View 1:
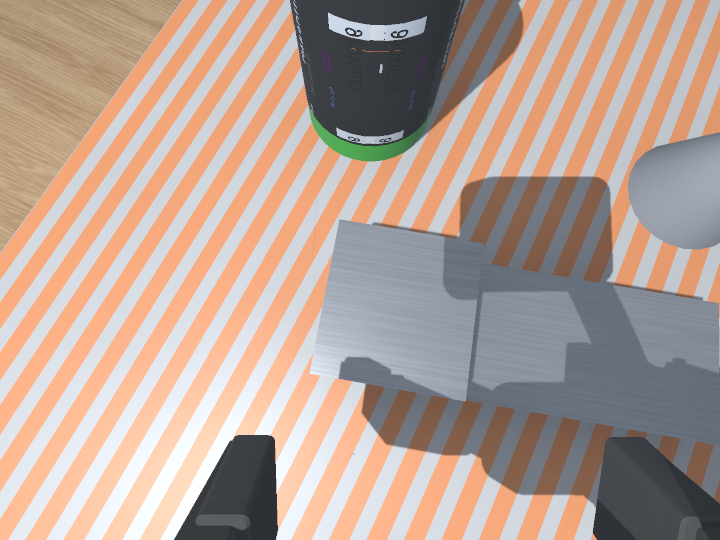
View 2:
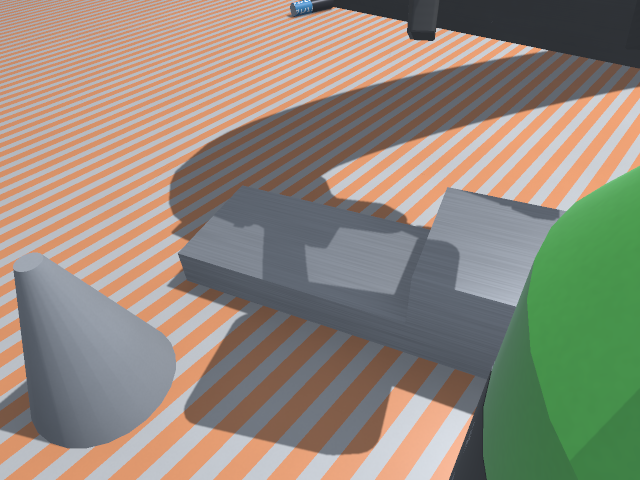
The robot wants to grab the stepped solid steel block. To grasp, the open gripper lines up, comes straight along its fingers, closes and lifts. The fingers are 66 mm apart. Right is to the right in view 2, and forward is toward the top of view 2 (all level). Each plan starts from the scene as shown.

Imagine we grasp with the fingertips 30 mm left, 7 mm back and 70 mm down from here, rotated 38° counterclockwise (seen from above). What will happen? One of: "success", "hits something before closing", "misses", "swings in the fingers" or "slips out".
slips out

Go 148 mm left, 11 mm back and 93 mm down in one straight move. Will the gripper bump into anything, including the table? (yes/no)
yes

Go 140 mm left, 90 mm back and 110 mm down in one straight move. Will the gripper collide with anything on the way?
Yes
